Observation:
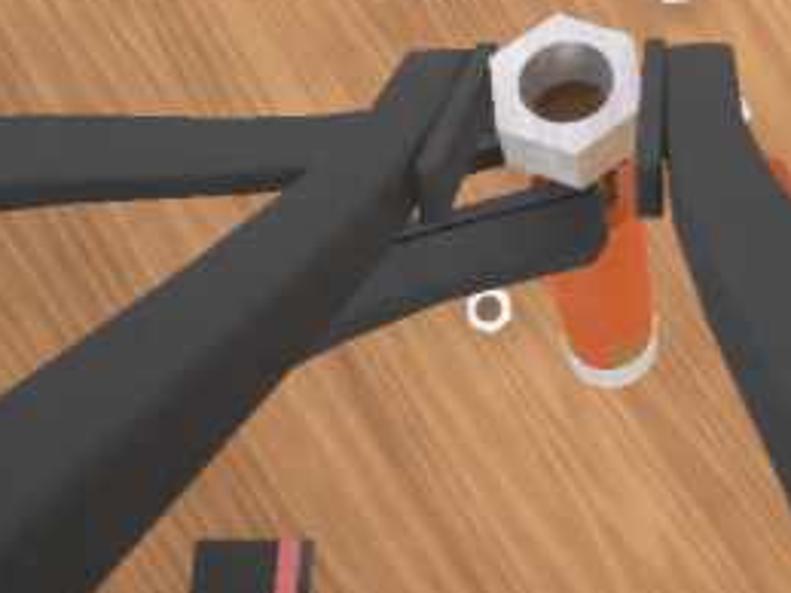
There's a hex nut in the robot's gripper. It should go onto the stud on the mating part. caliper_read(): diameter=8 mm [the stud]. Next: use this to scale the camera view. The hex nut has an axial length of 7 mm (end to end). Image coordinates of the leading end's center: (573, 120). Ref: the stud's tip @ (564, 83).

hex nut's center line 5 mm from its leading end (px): (567, 91)
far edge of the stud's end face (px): (558, 50)
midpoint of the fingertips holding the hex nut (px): (572, 63)
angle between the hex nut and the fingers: 52.9 deg
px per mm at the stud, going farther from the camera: 8.8
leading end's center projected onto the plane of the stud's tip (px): (573, 124)
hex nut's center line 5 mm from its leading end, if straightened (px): (568, 91)

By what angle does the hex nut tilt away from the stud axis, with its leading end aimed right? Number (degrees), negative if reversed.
0.1

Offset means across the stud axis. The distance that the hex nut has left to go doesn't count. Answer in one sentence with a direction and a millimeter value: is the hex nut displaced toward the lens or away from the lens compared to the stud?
It is displaced 5 mm toward the lens.

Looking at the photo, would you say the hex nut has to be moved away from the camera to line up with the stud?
Yes
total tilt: 0.2 deg
